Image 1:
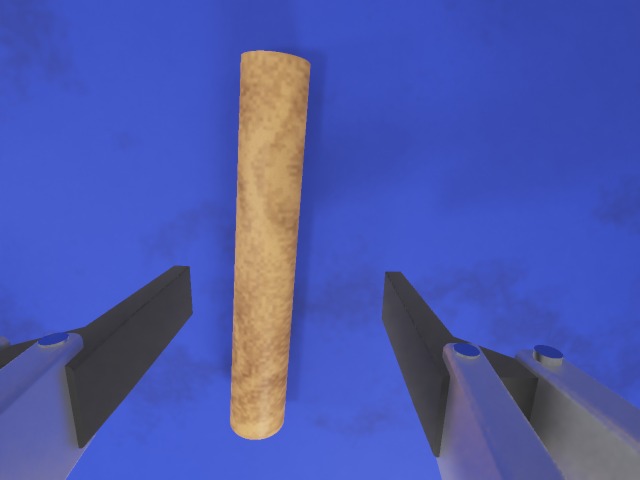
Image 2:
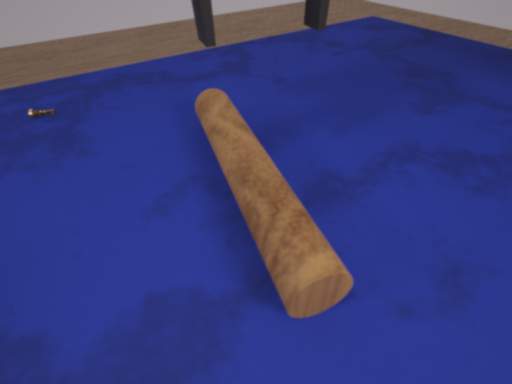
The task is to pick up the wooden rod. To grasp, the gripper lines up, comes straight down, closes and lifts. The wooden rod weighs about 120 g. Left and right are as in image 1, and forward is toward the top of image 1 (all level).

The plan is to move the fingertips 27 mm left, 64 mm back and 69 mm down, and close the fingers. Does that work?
No
